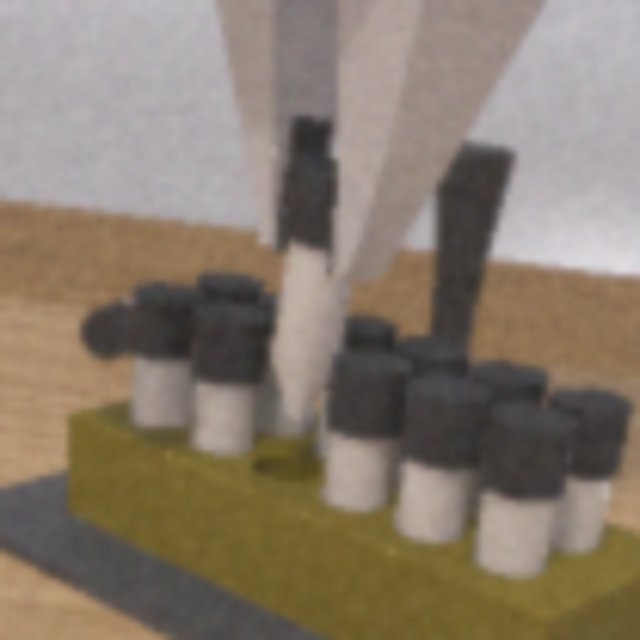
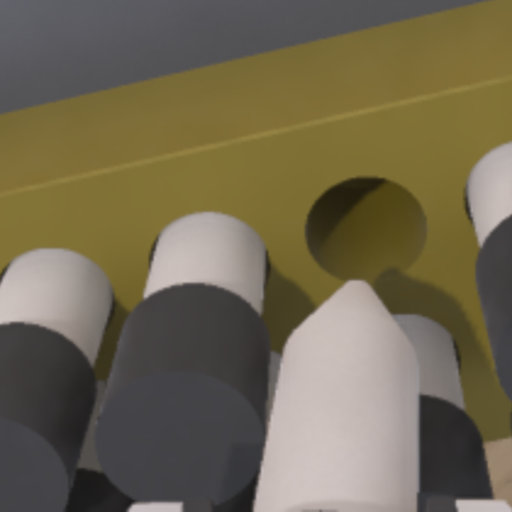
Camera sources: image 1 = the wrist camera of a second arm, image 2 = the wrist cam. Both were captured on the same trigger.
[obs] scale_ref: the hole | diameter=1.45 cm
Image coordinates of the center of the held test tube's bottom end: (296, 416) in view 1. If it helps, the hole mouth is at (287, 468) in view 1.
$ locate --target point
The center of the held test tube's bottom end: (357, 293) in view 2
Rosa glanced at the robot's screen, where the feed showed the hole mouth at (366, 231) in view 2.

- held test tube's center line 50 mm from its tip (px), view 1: (335, 173)
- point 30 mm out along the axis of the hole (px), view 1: (300, 329)
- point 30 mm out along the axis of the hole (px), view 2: (379, 410)
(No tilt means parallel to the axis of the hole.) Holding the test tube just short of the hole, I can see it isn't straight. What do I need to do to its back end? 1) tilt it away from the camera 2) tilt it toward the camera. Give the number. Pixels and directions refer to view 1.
1
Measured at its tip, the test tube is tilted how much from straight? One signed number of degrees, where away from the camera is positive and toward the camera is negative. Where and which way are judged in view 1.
+4°
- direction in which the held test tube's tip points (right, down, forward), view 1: [-0.15, 0.83, 0.54]
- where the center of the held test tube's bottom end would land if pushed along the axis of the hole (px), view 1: (291, 470)
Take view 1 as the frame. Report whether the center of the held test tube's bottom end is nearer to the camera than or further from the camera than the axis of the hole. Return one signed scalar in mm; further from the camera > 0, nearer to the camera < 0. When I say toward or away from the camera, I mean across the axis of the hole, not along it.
-1.2
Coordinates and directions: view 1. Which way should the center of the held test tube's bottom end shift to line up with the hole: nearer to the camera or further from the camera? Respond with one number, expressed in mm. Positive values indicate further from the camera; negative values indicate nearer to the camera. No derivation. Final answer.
1.2
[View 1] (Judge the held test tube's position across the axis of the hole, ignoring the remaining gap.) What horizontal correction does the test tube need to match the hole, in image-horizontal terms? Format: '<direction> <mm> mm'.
left 0.8 mm
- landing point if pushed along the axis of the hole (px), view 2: (353, 231)
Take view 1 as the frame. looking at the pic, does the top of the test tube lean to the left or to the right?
right
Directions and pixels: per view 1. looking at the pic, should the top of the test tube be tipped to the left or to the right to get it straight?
left
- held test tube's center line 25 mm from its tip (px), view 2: (339, 470)
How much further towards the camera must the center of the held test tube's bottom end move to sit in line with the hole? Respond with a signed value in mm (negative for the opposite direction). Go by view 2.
-0.1
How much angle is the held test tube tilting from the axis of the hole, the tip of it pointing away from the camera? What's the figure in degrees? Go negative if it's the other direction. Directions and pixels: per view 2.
0
